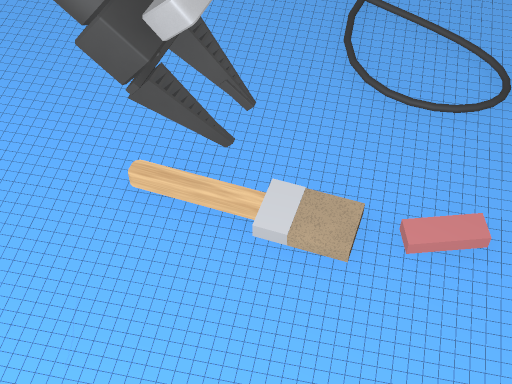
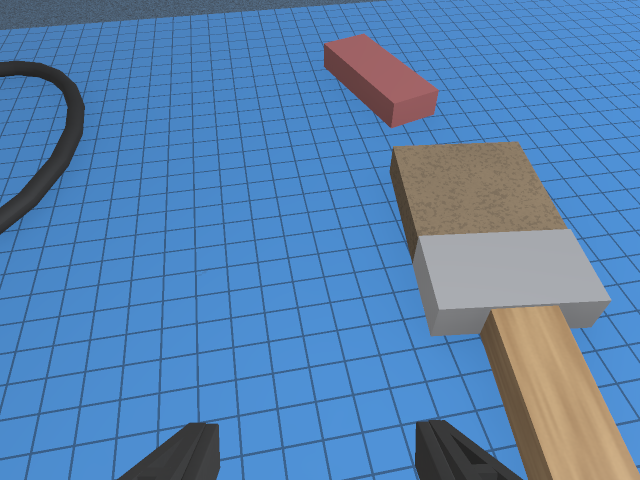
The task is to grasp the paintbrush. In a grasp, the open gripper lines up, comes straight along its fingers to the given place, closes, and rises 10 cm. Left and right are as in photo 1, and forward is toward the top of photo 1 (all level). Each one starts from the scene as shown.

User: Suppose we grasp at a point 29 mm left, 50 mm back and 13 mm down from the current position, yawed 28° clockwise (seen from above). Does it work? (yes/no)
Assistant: no

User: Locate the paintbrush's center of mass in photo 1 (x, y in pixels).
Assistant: [262, 206]

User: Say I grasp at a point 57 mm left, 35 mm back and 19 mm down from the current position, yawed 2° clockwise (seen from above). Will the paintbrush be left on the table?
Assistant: No.
